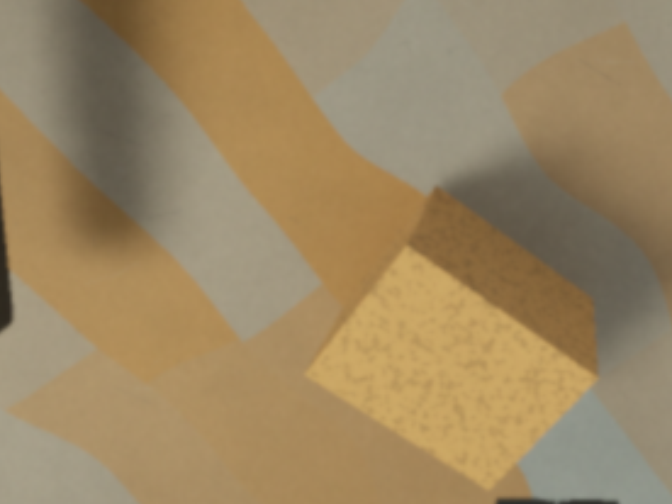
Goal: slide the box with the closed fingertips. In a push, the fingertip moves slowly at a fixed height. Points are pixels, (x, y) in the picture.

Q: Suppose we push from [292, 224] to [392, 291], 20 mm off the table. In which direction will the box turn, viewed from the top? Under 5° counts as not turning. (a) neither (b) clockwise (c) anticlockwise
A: a
